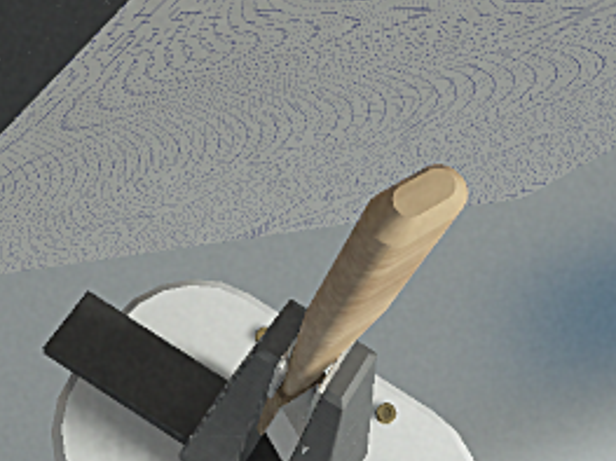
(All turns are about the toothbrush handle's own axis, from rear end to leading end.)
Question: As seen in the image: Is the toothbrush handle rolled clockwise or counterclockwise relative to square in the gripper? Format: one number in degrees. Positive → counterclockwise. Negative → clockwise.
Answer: -25.2
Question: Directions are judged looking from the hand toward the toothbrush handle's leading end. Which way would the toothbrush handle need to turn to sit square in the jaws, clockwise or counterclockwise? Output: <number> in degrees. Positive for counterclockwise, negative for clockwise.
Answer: -25.2
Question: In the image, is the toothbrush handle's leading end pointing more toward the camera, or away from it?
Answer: toward
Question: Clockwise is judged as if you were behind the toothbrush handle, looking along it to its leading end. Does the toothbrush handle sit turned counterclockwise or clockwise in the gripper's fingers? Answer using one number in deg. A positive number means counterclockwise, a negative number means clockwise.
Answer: 25.2
